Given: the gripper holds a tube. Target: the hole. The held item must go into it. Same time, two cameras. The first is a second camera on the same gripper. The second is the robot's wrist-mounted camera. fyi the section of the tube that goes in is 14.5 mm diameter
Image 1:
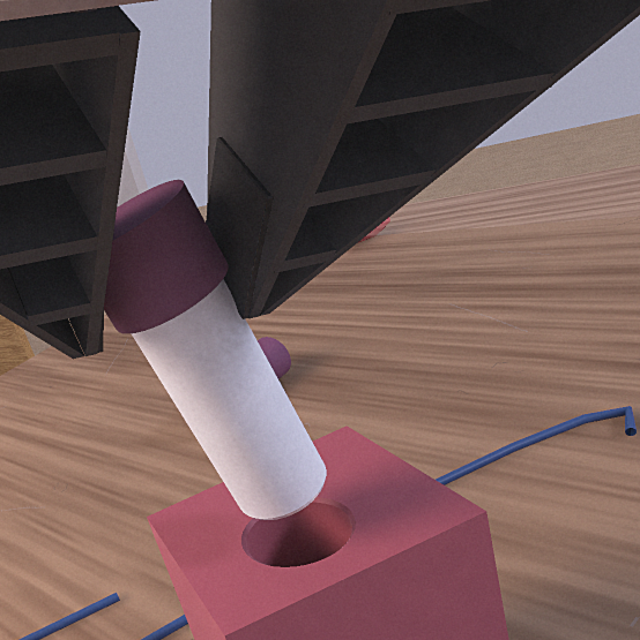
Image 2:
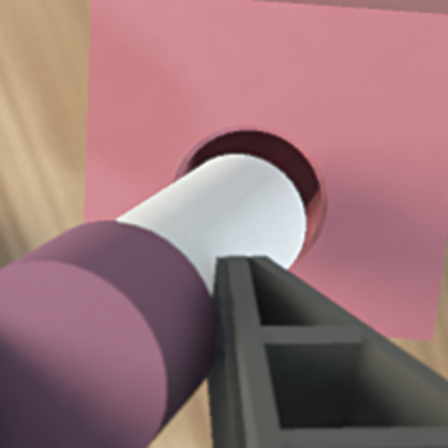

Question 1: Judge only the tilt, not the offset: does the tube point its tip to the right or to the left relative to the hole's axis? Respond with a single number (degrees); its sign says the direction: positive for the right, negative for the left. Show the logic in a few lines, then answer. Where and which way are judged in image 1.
Tip at [283, 489]
30 mm back along its center line: [193, 335]
If it were straight, that would be at [231, 314]
The difference has a component of 42.1 px to the left
At about 7.27 px/mm, that's 42.1 / 7.27 = 5.8 mm
Its back end leans asin(5.8 / 30) = 11° that way, so its tip points to the right
Answer: 11

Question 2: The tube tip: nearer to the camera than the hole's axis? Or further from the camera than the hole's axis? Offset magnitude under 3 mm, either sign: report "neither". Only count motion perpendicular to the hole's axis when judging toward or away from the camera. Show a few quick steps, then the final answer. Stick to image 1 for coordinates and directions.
Image 1: tip at [283, 489], hole at [296, 530]
Image 2: tip at [242, 218], hole at [248, 202]
Let g be the gap along the axis, d the offset away from image 1's camera, and s the offset to the right in image 1
s ≈ -0.1 mm
In image 1 it looks 6.4 mm out along the axis: 0.82 g + 0.58 d = 6.4
In image 2 it looks 1.8 mm out along the axis: 0.26 g - 0.96 d + 0.1 s = 1.8
Solving: g = 7.7 mm, d = 0.2 mm
Answer: neither

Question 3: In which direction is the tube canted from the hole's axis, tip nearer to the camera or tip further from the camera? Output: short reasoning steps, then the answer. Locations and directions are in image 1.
If it were straight, the tube would be seen about 58° from end-on
It's seen about 55° from end-on
Its back end leans 58 - 55 = 3° nearer to the camera, so its tip points further from the camera
Answer: further
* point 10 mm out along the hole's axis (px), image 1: [281, 478]
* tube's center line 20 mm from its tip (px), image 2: [183, 268]
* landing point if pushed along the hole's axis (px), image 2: [248, 201]
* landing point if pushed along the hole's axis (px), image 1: [295, 529]
